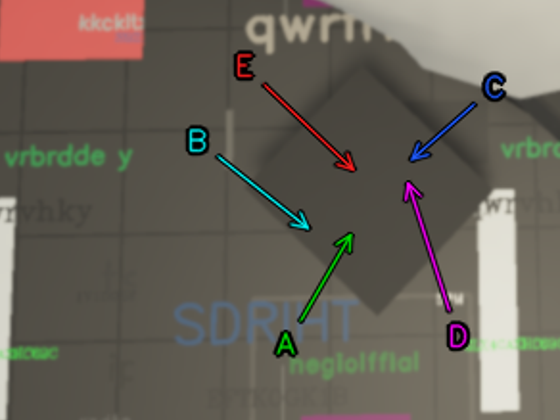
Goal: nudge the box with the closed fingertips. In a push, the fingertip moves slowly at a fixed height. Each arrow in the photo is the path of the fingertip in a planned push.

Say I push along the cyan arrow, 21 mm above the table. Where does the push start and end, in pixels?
From (218, 156) to (307, 227)

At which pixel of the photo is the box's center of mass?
(375, 190)

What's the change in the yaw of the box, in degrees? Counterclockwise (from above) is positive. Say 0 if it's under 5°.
25
